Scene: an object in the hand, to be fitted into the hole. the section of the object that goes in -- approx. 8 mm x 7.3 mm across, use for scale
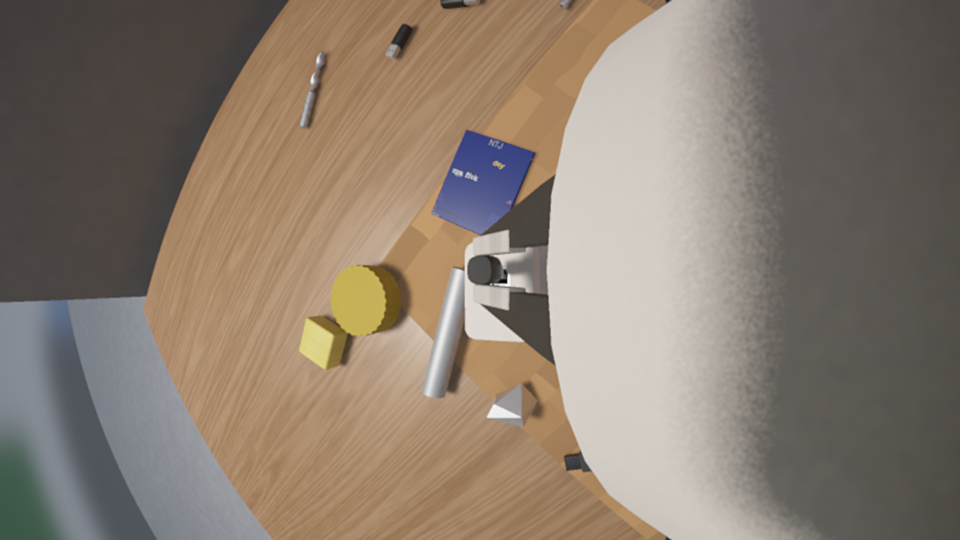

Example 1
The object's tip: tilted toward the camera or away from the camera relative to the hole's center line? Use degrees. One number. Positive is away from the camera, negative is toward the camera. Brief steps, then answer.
Tip at (495, 269)
30 mm back along its center line: (481, 270)
If it were straight, that would be at (472, 269)
The difference has a component of 9.0 px toward the camera
At about 2.34 px/mm, that's 9.0 / 2.34 = 3.8 mm
Its back end leans asin(3.8 / 30) = 7° that way, so its tip points away from the camera
=> 7

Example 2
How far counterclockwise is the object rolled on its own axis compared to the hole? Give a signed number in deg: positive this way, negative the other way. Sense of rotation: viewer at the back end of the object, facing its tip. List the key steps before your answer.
Across its tip, its midline runs from (495, 261) to (495, 277)
Matched to the hole, that would run from (495, 261) to (495, 277)
So it's rolled about 0°
=> 0

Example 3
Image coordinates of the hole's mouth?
(500, 276)

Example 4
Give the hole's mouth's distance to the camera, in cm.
19.3 cm

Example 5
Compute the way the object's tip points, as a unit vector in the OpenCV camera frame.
[0.23, -0.01, 0.97]

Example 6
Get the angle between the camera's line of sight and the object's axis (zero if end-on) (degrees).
11°

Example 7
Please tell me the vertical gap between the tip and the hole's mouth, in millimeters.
8.8 mm

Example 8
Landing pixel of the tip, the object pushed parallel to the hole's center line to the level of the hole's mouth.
(500, 269)

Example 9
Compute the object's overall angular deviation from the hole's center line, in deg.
7°
